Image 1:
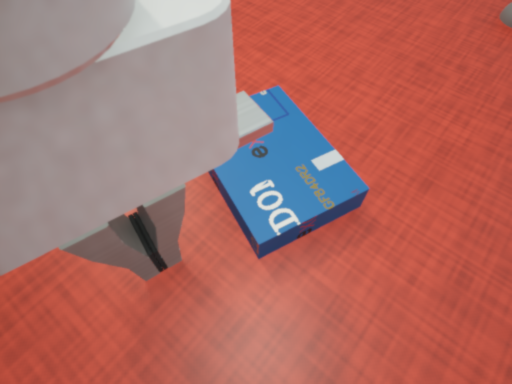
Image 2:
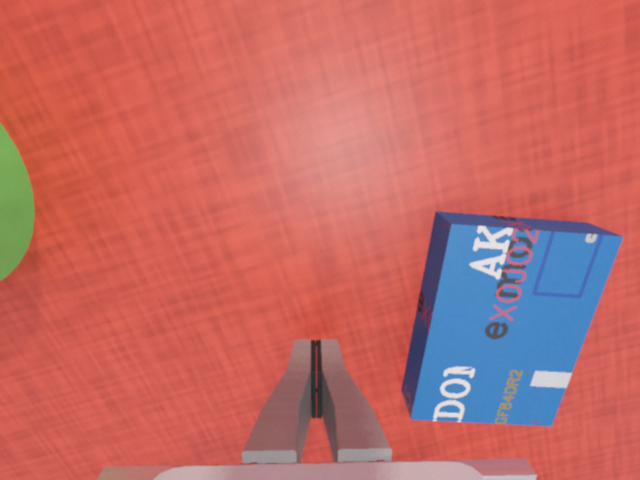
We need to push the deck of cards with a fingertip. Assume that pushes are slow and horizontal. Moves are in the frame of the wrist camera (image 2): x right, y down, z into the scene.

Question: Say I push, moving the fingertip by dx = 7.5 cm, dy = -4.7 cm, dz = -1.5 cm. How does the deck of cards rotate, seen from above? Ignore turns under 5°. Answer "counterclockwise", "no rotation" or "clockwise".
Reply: clockwise
